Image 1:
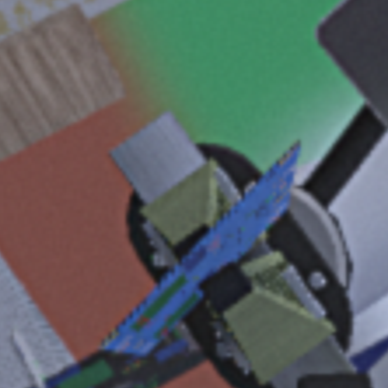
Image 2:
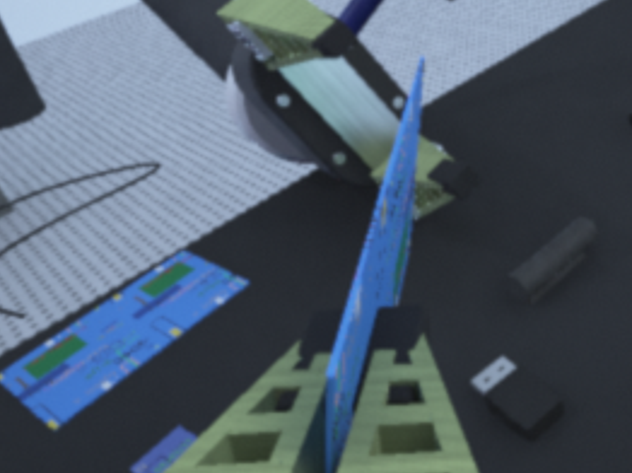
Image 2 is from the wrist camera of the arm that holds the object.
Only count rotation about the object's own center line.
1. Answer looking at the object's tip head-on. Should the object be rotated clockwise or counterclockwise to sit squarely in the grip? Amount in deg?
Clockwise, 10.7 degrees
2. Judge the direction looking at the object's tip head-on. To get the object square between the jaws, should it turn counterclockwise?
No
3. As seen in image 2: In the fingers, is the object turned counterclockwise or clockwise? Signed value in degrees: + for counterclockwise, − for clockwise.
-10.7
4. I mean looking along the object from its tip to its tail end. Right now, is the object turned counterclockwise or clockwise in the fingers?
Counterclockwise
